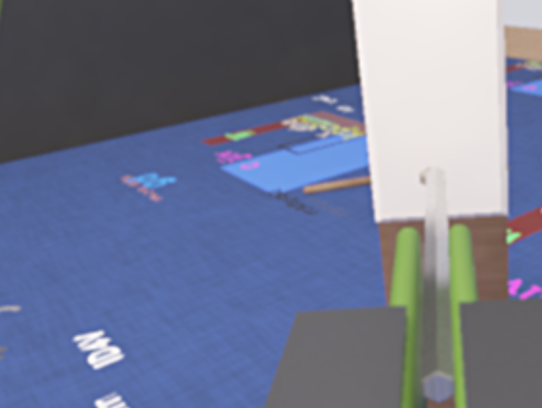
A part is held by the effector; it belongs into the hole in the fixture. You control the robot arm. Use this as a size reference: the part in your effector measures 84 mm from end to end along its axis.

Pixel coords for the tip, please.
[436, 175]
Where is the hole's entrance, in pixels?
[429, 177]
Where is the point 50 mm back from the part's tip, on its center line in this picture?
[437, 270]
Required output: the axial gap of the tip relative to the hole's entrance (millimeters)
7 mm
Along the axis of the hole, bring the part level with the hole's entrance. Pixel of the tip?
[436, 166]
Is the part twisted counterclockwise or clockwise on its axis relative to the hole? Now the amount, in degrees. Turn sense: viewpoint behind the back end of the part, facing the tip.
0°
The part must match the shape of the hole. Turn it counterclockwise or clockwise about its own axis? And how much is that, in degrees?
0°
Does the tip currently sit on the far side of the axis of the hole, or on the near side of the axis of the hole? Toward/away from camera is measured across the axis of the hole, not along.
Near side
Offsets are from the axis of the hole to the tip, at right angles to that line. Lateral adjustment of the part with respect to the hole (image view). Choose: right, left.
Left
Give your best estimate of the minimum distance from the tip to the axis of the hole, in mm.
3 mm
